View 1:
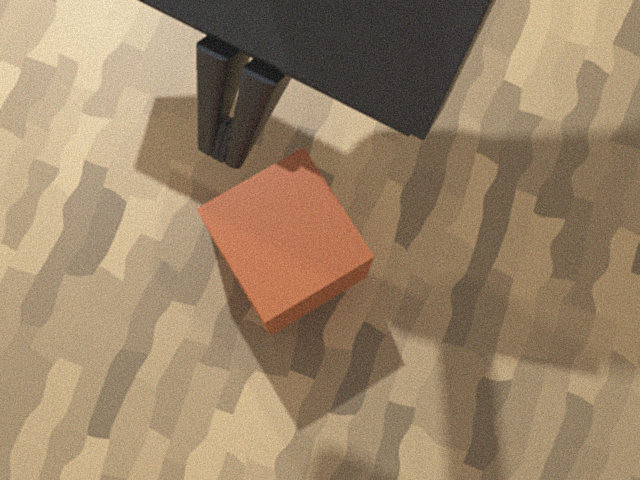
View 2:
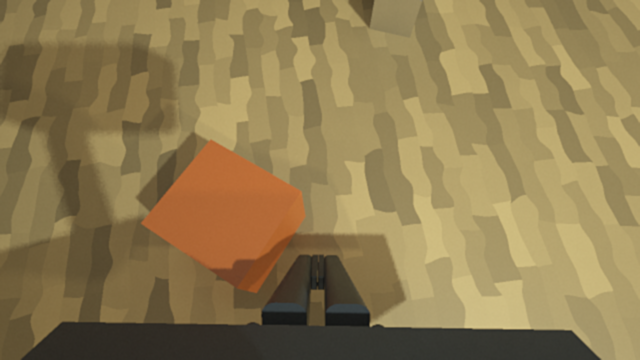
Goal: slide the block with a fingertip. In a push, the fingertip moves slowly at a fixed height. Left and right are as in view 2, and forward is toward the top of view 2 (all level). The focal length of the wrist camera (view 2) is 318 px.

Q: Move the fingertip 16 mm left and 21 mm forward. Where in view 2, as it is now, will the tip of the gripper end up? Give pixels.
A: (284, 213)

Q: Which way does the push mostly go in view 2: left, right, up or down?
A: up

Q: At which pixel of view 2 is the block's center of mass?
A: (234, 219)

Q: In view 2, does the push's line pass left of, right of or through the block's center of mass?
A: Right of it

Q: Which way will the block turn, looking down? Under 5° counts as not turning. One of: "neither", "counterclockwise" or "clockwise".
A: counterclockwise
